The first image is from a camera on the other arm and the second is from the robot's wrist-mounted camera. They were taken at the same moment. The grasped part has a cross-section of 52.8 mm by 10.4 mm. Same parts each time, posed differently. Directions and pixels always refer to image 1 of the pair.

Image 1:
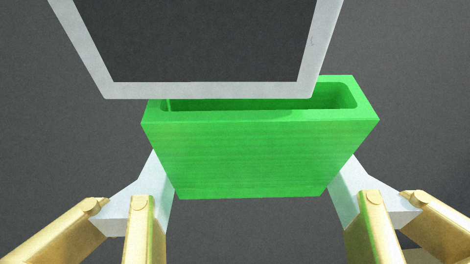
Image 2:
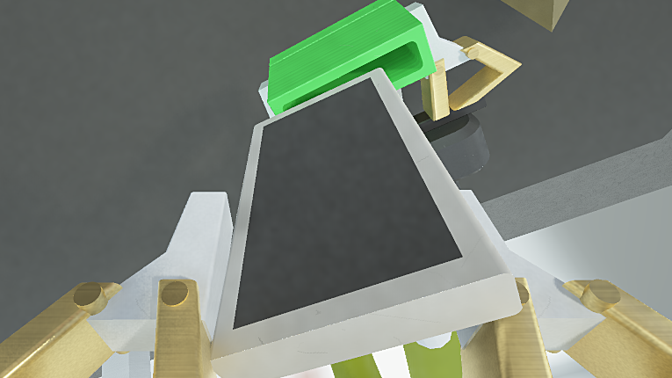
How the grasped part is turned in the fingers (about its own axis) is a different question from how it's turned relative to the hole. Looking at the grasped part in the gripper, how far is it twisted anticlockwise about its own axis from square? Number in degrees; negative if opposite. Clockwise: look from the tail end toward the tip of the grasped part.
25.7

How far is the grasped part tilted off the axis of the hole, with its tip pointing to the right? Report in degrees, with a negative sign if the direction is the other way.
0.3

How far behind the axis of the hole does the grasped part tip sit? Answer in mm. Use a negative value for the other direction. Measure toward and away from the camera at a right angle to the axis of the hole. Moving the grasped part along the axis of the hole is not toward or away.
-1
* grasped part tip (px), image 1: [208, 86]
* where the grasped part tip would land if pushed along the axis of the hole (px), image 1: [210, 97]
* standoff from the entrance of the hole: 4 mm

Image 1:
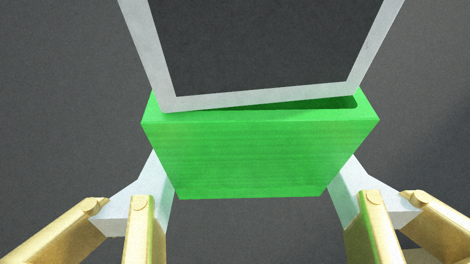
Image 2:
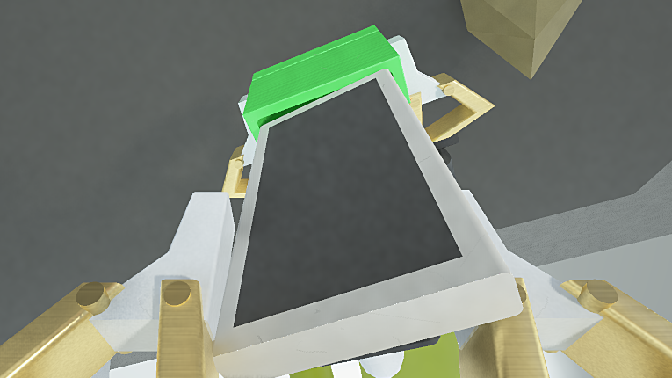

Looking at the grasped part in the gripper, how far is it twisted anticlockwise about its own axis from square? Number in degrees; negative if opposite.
26.5

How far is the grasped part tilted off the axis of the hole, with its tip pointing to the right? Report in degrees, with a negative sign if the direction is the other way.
1.3

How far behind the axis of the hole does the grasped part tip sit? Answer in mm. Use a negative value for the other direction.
0
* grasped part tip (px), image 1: [257, 91]
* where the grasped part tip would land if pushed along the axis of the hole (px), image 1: [257, 95]
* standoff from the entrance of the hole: 1 mm

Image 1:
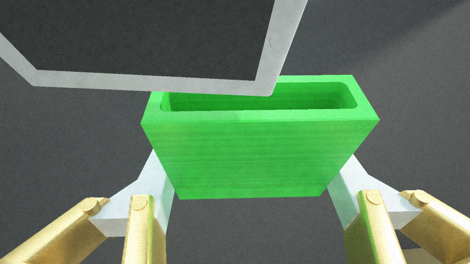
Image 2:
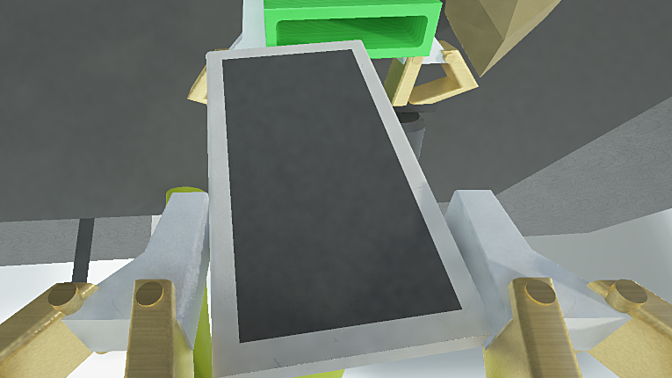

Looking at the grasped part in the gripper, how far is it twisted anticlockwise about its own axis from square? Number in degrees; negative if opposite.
-1.4

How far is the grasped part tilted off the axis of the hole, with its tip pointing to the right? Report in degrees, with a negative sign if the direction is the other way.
-3.7

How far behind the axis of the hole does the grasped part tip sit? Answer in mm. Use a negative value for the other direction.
-1
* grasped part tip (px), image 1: [160, 74]
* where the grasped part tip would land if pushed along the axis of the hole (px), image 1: [170, 105]
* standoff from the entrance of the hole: 10 mm

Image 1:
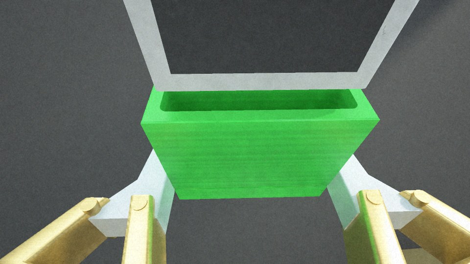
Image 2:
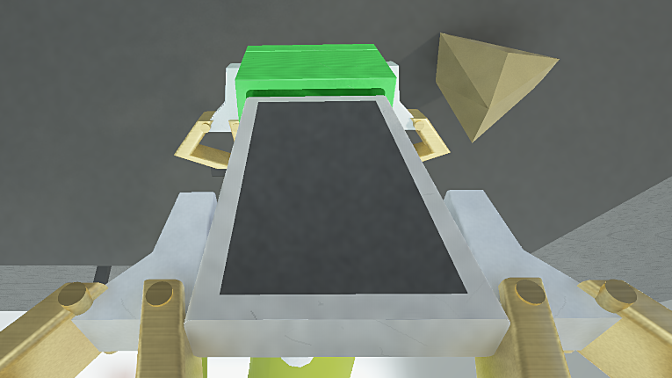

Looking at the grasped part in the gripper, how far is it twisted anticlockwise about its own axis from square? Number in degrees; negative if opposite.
0.0

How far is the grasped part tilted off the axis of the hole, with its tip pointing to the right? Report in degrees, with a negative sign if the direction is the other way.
0.0

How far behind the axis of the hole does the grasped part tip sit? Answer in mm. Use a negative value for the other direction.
0
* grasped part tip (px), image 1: [260, 77]
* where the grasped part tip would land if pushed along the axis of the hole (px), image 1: [258, 95]
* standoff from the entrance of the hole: 6 mm

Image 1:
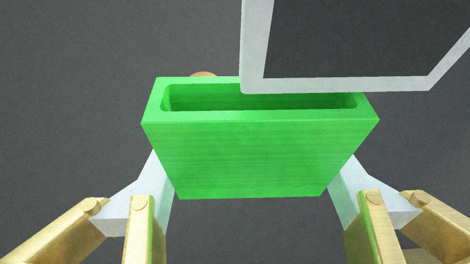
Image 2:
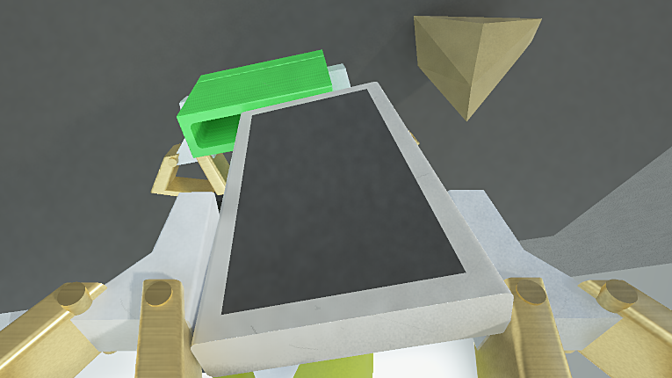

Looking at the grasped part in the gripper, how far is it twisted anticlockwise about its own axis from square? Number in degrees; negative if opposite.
12.4

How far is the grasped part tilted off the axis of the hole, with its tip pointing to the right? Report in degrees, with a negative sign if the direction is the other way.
-0.9

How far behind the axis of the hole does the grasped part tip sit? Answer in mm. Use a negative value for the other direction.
10
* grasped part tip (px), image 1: [332, 80]
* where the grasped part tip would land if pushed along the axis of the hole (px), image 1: [328, 87]
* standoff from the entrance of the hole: 3 mm

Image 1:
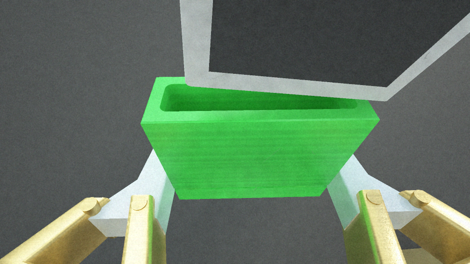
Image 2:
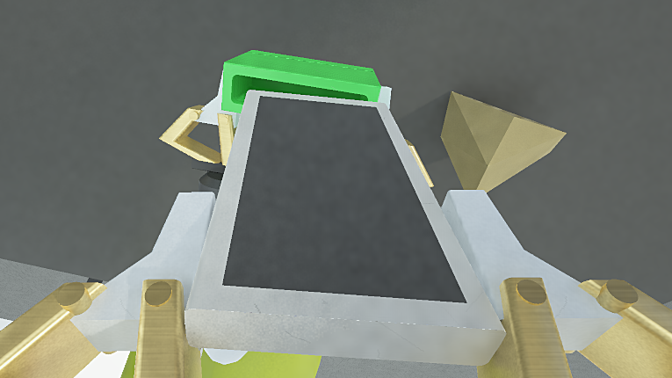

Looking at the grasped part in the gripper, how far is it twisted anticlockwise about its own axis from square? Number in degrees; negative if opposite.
-6.6

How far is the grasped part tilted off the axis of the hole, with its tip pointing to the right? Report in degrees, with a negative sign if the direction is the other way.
-10.2
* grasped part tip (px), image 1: [291, 78]
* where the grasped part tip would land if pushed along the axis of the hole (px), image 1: [286, 98]
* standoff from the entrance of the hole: 7 mm
